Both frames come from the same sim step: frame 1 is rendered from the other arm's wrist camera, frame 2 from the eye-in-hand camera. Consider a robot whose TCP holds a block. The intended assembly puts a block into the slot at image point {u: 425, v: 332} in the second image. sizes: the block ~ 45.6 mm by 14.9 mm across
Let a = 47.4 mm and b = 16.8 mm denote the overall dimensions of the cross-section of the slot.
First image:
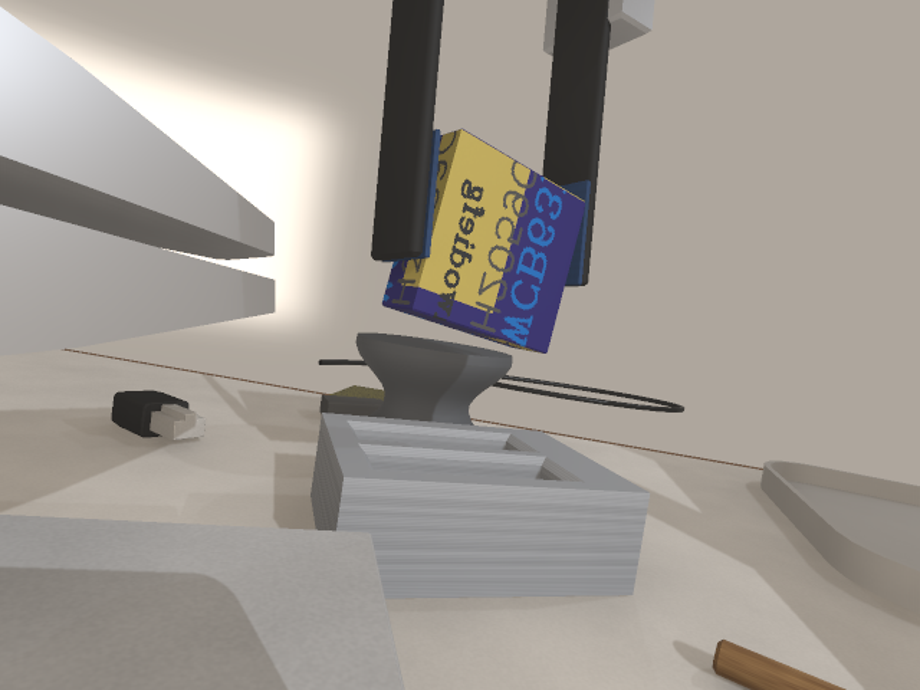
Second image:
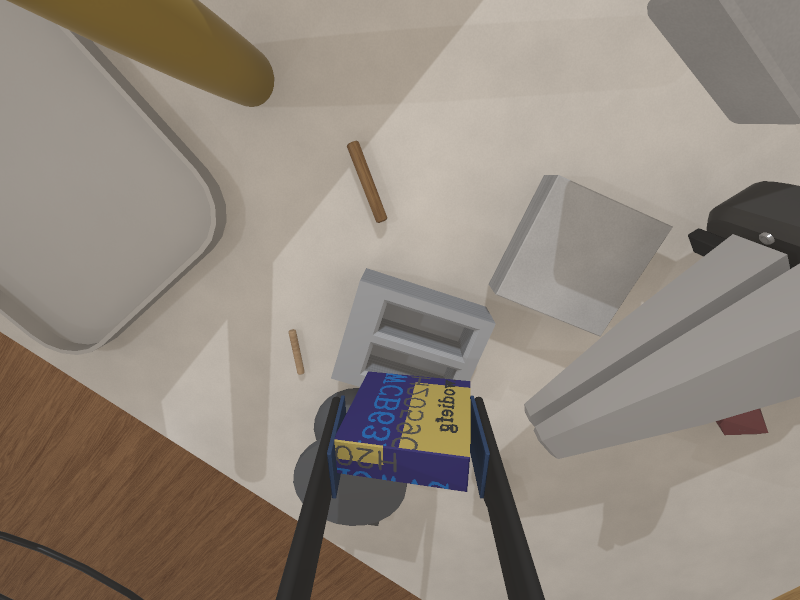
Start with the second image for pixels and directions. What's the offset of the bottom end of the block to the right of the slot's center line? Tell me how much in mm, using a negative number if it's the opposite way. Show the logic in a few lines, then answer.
Leading end at (418, 389), slot at (425, 332)
Gap along the axis ≈ 30.8 mm
Pushed straight in, it lands at (417, 356)
Its miss has a component of 9.9 px left
Scale that way ≈ 1.91 px/mm
Offset = 9.9 / 1.91 = 5.2 mm
Final answer: -5.2
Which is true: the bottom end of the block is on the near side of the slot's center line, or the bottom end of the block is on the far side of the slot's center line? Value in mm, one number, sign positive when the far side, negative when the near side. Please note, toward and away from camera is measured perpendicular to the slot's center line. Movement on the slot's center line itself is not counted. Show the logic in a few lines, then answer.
The second image: leading end at (418, 389), slot at (425, 332)
The first image: leading end at (468, 331), slot at (469, 462)
Let g be the gap along the axis, d the offset away from the second image's camera, and s the offset to the right in the second image
s ≈ -5.2 mm
In the second image it looks 25.3 mm out along the axis: 0.42 g + 0.91 d + 0.03 s = 25.3
In the first image it looks 33.3 mm out along the axis: 0.97 g + 0.19 d - 0.17 s = 33.3
Solving: g = 30.7 mm, d = 13.8 mm
Final answer: +13.8
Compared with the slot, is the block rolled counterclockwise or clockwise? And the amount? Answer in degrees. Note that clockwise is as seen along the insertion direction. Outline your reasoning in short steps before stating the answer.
Across its leading end, its midline runs from (369, 384) to (468, 395)
Matched to the slot, that would run from (371, 372) to (464, 407)
So it's rolled about 18° counterclockwise
Final answer: 18° counterclockwise
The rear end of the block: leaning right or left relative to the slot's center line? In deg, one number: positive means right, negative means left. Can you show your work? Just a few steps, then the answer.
Leading end at (418, 389)
30 mm back along its center line: (406, 436)
If it were straight, that would be at (419, 436)
The difference has a component of 12.5 px left
At about 2.7 px/mm, that's 12.5 / 2.7 = 4.6 mm
Its rear end leans asin(4.6 / 30) = 9° that way, so its leading end points right
Final answer: -9
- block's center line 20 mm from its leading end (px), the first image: (487, 258)
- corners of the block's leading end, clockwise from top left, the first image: (383, 306), (412, 310), (544, 353), (511, 347)
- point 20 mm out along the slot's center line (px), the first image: (482, 381)
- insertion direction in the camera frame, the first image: [-0.15, 0.99, 0.05]
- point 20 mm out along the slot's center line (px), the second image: (427, 350)
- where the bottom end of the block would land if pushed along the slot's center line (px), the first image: (450, 445)
